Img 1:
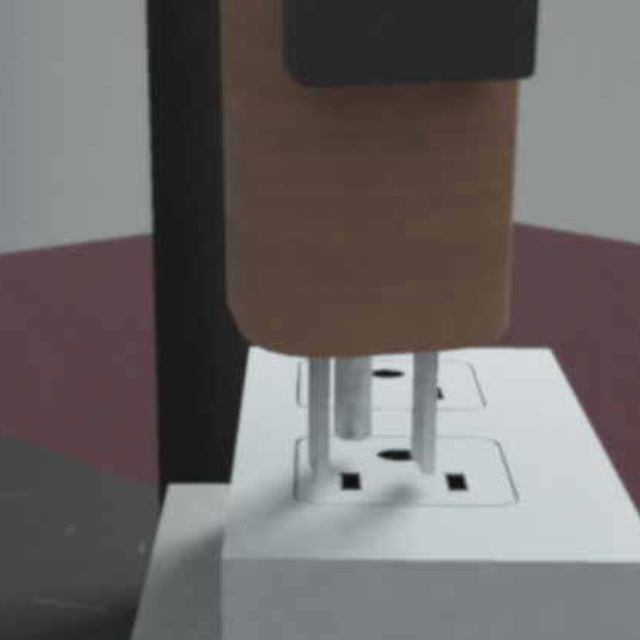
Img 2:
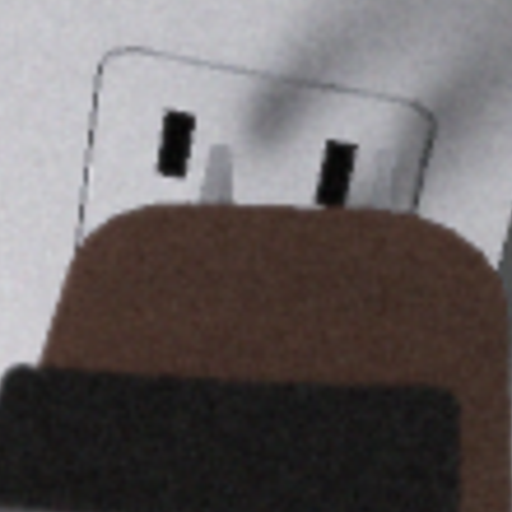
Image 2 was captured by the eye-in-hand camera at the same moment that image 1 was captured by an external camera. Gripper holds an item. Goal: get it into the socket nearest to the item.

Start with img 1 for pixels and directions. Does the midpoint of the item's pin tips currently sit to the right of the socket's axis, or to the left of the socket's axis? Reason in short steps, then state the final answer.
Tip at (362, 454), socket at (401, 468)
Gap along the axis ≈ 2.0 mm
Pushed straight in, it lands at (361, 470)
Its miss has a component of 39.7 px to the left
Scale that way ≈ 8.15 px/mm
Offset = 39.7 / 8.15 = 4.9 mm
Answer: left

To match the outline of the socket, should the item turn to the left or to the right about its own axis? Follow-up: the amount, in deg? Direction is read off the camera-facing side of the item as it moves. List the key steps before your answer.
Across its tip, its midline runs from (304, 458) to (418, 450)
Matched to the socket, that would run from (304, 454) to (420, 454)
So it's rolled about 10° to the right
Answer: left, 10 degrees

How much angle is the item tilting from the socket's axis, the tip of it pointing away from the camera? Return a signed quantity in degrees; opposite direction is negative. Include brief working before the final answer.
If it were straight, the item would be seen about 73° from end-on
It's seen about 67° from end-on
Its back end leans 73 - 67 = 6° nearer to the camera, so its tip points further from the camera
Answer: +6

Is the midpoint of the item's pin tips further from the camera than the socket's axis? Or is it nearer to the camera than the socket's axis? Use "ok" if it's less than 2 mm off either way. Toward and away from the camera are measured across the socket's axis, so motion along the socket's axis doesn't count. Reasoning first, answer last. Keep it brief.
Img 1: tip at (362, 454), socket at (401, 468)
Img 2: tip at (306, 226), socket at (247, 205)
Let g be the gap along the axis, d the offset away from img 1's camera, and s the offset to the right in img 1
s ≈ -4.9 mm
In img 1 it looks 1.7 mm out along the axis: 0.96 g + 0.3 d = 1.7
In img 2 it looks 0.8 mm out along the axis: 0.67 g + 0.75 d - 0.02 s = 0.8
Solving: g = 2.1 mm, d = -0.9 mm
Answer: ok
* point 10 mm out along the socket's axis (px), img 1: (403, 389)
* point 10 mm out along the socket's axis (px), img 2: (231, 286)
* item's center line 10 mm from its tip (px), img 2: (297, 300)
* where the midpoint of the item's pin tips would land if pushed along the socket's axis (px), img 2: (309, 211)
